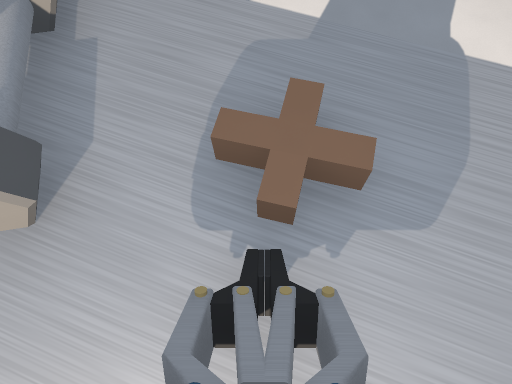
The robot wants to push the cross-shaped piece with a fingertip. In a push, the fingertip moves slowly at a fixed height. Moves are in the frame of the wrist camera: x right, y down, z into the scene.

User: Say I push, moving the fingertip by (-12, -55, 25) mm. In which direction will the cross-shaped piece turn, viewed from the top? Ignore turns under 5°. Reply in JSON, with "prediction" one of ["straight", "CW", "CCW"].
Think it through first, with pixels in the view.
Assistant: The push goes from (264, 268) to (240, 152).
In the view, it goes mostly up.
The center of mass is at (291, 149).
The push's line passes left of the center of mass.
Pushing up, left of the center of mass, turns it clockwise.
Answer: {"prediction": "CW"}
